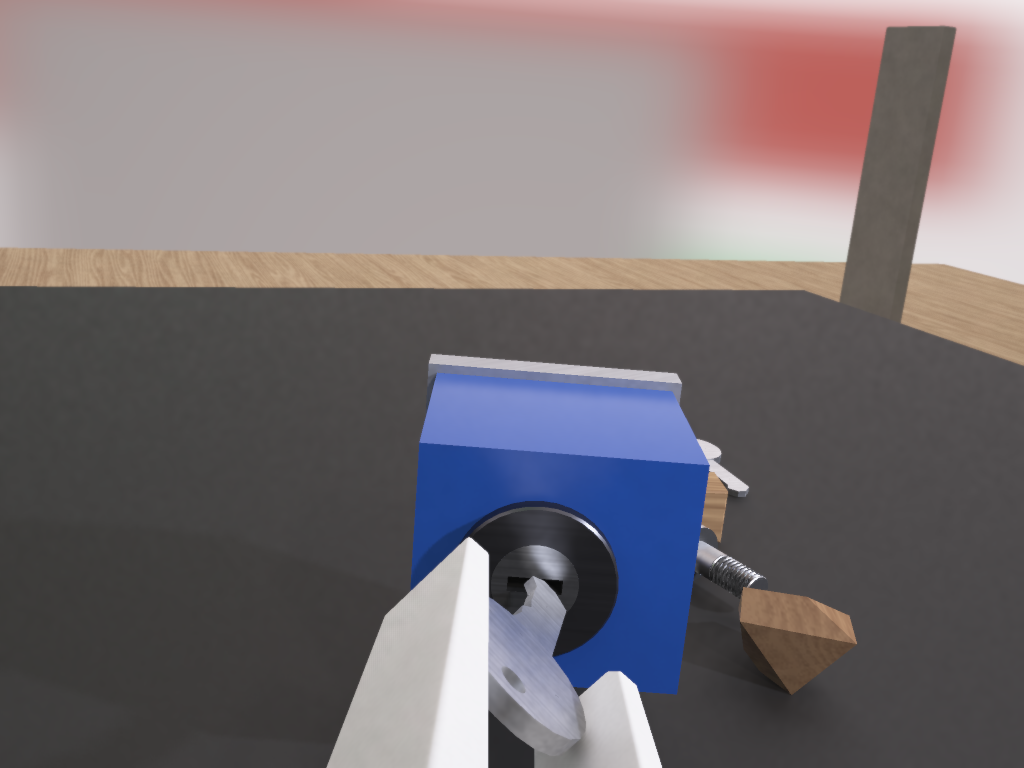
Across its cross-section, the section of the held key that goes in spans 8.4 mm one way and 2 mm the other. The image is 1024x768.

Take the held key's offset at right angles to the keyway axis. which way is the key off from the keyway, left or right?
right
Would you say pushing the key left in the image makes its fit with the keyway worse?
No
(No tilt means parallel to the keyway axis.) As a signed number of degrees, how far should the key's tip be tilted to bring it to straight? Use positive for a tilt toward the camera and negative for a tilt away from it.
+13°
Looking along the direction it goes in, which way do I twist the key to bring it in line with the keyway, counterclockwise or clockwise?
Twist it 40° counterclockwise.
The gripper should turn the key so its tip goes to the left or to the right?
So the tip goes to the left.
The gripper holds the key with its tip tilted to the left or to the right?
The tip is tilted to the right.
